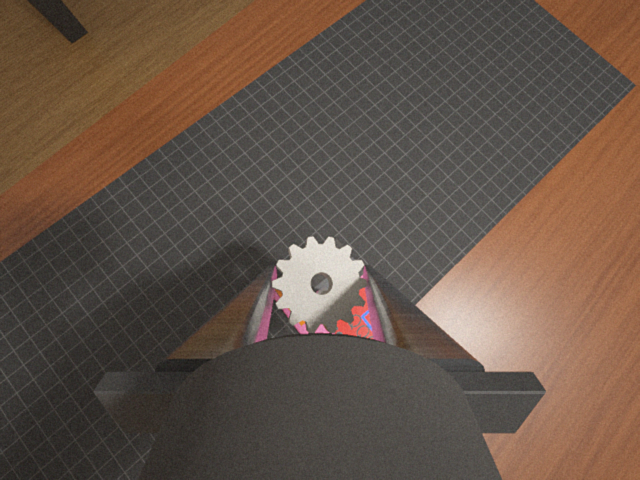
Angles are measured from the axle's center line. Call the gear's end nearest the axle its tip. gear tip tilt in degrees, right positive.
-6.5
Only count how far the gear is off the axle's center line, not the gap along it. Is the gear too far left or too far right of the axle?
left
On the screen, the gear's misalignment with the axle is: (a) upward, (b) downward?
(a) upward
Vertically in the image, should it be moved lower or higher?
Lower
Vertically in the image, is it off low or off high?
High
